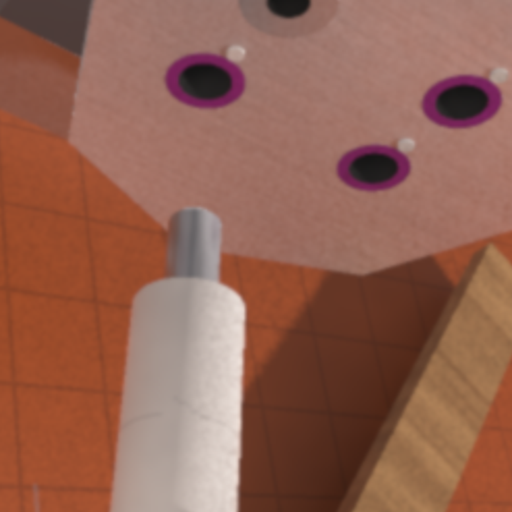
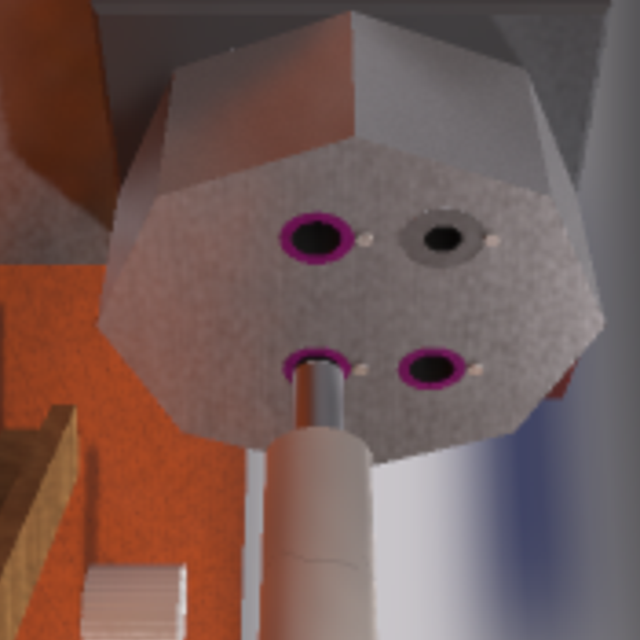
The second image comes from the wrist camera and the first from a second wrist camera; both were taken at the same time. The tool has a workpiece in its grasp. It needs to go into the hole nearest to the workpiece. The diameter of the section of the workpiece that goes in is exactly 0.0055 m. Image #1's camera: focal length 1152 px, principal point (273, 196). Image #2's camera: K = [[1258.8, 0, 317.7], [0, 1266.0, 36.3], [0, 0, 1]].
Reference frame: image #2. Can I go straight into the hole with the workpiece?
Yes. It's lined up and straight, so push it straight in.
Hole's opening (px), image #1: (205, 81)
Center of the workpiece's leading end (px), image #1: (195, 218)
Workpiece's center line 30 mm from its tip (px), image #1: (175, 492)
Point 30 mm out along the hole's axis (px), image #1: (189, 304)
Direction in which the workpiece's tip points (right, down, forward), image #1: [0.02, -0.79, 0.61]
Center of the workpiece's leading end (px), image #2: (318, 370)
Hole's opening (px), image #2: (316, 238)
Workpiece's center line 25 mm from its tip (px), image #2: (318, 589)
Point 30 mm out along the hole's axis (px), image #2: (316, 454)
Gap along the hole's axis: 19.6 mm
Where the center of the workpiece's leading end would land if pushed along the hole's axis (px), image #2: (318, 237)
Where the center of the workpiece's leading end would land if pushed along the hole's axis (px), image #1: (205, 80)
